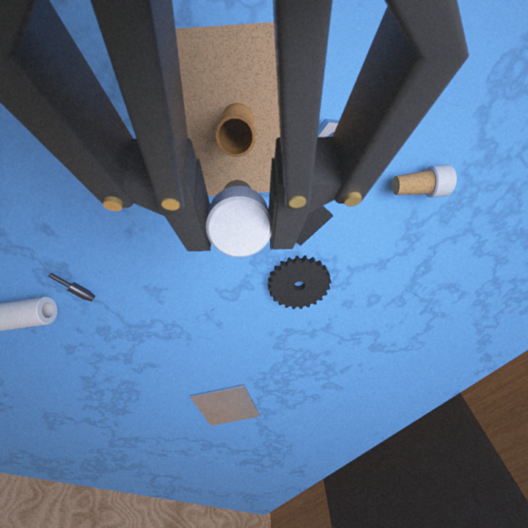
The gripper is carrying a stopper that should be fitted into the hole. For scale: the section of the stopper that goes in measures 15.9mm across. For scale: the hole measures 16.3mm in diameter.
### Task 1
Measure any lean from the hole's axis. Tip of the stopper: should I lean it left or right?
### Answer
Right.
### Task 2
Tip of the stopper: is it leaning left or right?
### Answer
Left.
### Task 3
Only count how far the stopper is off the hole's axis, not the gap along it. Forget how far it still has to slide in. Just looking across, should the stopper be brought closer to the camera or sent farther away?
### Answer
closer
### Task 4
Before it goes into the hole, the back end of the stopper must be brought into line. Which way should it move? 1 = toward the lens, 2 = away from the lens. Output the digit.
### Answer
2
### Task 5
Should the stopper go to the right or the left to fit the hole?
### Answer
It should go to the left.
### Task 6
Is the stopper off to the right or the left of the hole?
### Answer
It's off to the right.
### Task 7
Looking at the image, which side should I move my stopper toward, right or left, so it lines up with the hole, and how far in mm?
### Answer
Left, 3.3 mm
